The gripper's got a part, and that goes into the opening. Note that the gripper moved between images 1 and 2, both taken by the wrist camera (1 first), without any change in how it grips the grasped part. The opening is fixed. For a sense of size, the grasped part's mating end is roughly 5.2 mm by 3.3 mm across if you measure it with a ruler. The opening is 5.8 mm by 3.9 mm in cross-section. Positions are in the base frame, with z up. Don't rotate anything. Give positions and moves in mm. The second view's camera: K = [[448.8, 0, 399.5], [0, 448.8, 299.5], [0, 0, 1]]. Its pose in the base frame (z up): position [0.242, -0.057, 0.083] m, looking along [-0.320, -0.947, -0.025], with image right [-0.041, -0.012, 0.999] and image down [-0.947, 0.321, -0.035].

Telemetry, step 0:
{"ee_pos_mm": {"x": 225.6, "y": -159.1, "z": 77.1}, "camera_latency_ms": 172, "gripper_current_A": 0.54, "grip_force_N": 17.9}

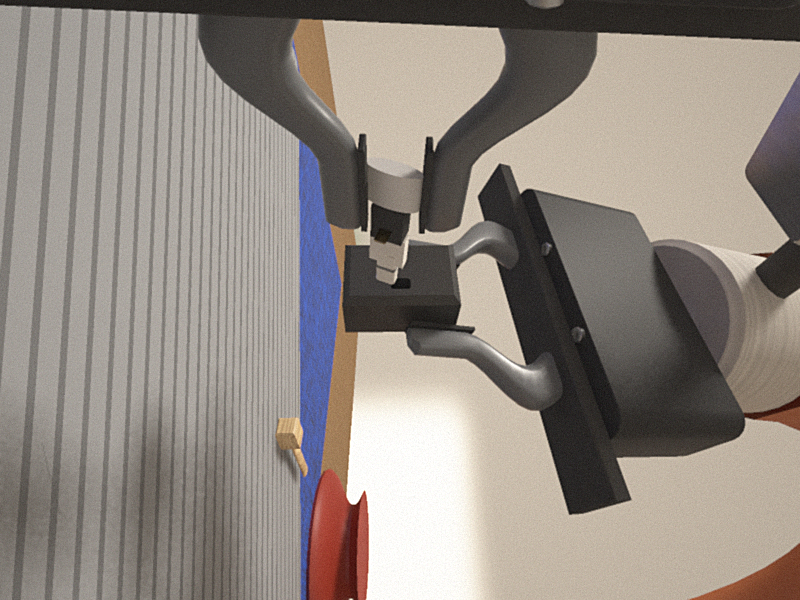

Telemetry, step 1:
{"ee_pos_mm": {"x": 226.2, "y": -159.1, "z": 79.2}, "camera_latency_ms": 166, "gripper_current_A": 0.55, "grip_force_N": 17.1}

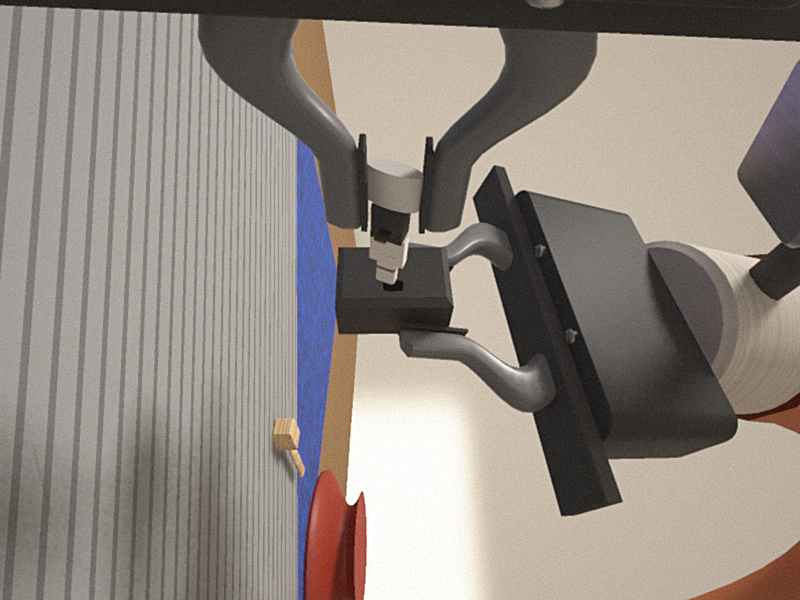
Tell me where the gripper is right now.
{"x": 226.2, "y": -159.1, "z": 79.2}
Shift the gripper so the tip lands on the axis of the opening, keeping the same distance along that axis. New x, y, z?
{"x": 227.5, "y": -161.1, "z": 81.2}
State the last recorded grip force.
17.1 N
